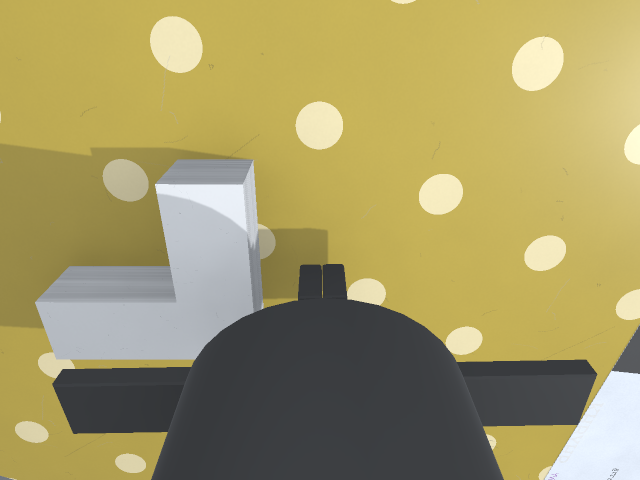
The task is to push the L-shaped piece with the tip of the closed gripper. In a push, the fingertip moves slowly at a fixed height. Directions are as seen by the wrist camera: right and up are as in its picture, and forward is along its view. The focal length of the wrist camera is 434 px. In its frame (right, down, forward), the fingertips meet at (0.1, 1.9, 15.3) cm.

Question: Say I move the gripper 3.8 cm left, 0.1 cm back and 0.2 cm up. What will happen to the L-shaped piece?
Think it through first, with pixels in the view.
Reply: The push goes from (322, 295) to (213, 291).
In the view, it goes mostly left.
The center of mass is at (179, 283). Projected to the push's height, it's at (177, 287).
The push's line passes through the center of mass.
Pushing left, through the center of mass, slides it with almost no turn.
Answer: It slides along with almost no turn.
